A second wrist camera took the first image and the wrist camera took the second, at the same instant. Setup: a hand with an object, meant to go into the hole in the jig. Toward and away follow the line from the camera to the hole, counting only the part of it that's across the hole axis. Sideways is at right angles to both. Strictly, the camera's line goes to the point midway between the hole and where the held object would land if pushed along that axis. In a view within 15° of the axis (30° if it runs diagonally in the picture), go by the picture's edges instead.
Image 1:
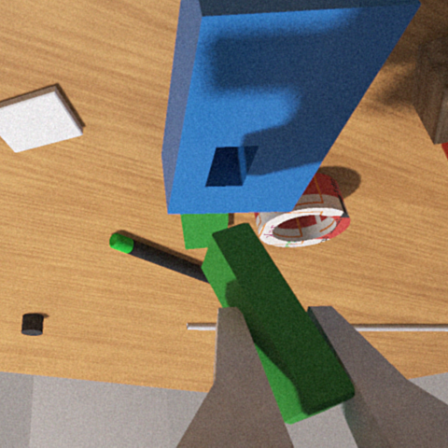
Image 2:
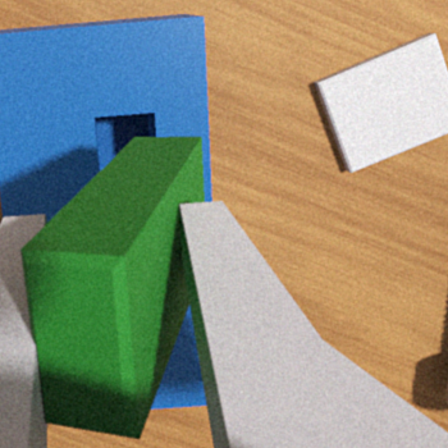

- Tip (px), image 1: [221, 243]
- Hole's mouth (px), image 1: [230, 167]
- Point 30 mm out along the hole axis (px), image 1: [247, 253]
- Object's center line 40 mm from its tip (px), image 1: [302, 381]
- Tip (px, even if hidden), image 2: [172, 194]
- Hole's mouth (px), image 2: [128, 166]
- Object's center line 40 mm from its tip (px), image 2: [98, 315]
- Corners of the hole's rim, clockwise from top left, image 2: [94, 117], [154, 112], [161, 214], [102, 219]
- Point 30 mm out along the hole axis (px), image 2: [137, 213]
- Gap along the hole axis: 26.1 mm
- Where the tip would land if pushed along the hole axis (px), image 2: [157, 157]
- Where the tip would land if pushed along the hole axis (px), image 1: [209, 171]
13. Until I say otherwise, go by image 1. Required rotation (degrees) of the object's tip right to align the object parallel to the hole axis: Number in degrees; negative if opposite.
18.8
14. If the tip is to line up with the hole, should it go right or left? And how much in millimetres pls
Right, 6.6 mm
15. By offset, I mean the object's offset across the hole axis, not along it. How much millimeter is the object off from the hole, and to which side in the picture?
6.6 mm to the left
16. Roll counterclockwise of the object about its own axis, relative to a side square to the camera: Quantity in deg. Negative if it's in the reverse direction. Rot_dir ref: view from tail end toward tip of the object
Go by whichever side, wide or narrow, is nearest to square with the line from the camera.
-22.1
